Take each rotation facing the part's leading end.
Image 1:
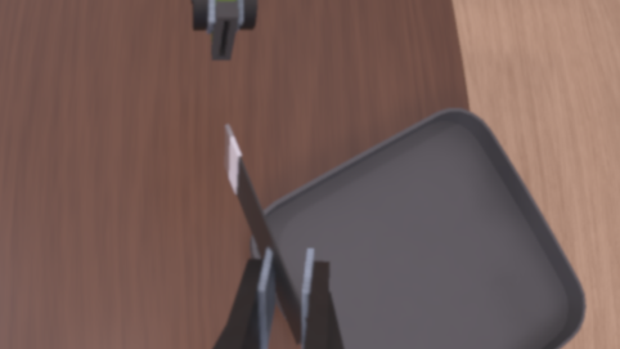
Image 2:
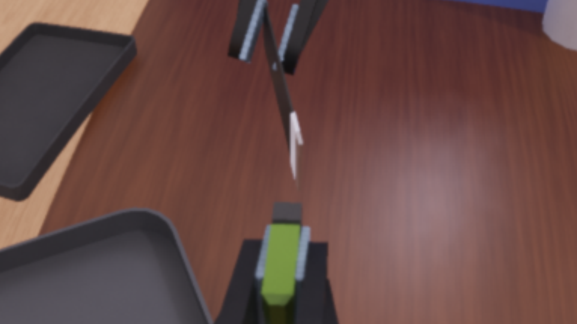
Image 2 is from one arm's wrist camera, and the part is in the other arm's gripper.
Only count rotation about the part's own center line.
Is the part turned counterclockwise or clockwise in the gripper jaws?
counterclockwise
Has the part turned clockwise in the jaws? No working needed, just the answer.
no
